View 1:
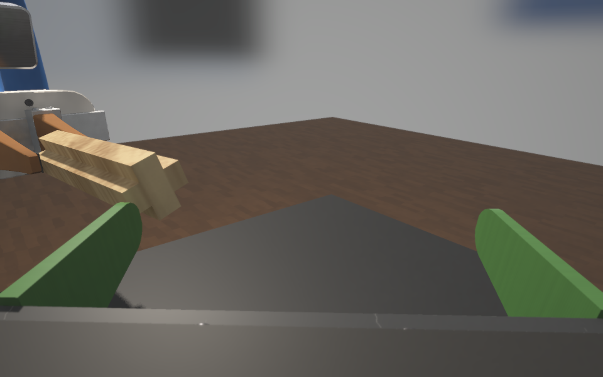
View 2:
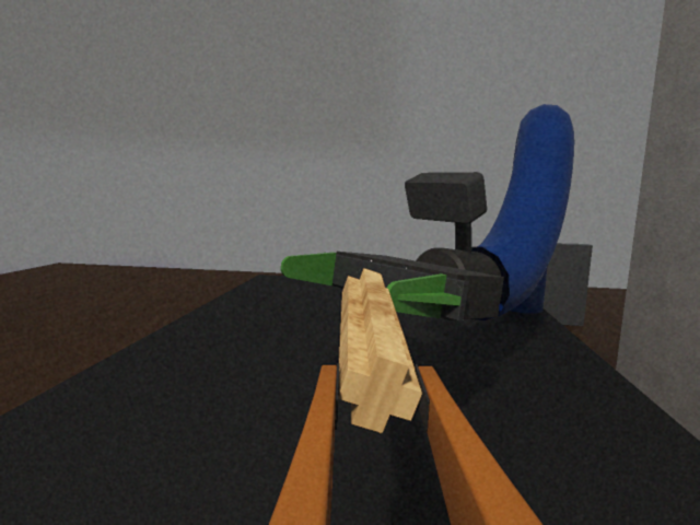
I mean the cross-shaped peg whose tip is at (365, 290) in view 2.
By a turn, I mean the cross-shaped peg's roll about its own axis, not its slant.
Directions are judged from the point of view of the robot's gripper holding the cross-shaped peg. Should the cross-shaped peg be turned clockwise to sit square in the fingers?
No
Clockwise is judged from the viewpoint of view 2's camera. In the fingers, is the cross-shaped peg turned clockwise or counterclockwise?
Clockwise
